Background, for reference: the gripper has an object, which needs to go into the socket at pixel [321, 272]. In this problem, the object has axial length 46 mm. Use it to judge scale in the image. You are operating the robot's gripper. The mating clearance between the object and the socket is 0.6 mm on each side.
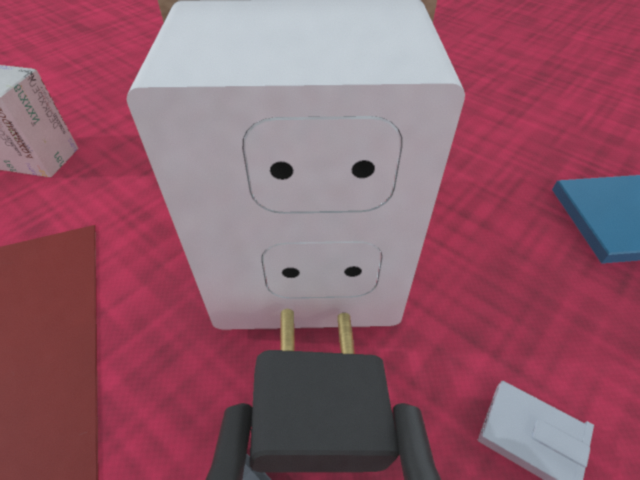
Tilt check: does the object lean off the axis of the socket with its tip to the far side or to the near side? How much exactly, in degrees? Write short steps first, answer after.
If it were straight, the object would be seen about 59° from end-on
It's seen about 56° from end-on
Its tail end leans 59 - 56 = 3° to the near side, so its tip points to the far side
=> far side, 3°
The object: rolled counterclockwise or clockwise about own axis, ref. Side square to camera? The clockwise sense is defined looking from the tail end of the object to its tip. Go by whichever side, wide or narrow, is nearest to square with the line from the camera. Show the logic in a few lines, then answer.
Across its tip, its midline runs from (281, 311) to (349, 315)
Square to the camera, that would run from (280, 315) to (350, 311)
So it's rolled about 13° clockwise
=> clockwise
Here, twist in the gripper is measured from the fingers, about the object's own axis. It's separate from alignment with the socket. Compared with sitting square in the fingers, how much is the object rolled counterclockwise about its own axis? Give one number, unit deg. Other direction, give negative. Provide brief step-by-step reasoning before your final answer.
Across its tip, its midline runs from (281, 311) to (349, 315)
Square in the fingers, that would run from (280, 315) to (350, 311)
So it's rolled about 11° clockwise
=> -11
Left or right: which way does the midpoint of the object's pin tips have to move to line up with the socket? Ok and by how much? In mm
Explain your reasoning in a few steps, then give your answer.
Tip at (315, 313), socket at (321, 272)
Gap along the axis ≈ 3.5 mm
Pushed straight in, it lands at (315, 304)
Its miss has a component of 7.2 px left
Scale that way ≈ 3.12 px/mm
Offset = 7.2 / 3.12 = 2.3 mm
=> right, 2.3 mm
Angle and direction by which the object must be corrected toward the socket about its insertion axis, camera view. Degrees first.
12° counterclockwise
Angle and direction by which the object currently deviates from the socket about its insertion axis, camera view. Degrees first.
12° clockwise
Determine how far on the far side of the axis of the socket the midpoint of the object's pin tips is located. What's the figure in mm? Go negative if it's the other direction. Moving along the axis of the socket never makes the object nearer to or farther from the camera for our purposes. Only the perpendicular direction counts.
18.1
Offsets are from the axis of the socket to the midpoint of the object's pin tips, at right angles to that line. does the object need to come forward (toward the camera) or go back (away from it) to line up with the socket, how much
forward, 18.1 mm
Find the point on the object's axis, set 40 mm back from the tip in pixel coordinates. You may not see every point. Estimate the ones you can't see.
(323, 439)
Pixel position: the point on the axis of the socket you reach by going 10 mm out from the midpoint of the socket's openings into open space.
(322, 300)
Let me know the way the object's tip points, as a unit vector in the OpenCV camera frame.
[-0.06, -0.72, 0.69]
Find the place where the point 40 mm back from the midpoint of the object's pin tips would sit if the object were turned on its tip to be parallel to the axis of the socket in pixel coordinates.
(318, 442)
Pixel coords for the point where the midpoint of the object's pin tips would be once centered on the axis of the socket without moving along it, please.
(322, 281)
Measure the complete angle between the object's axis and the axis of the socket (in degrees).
3°
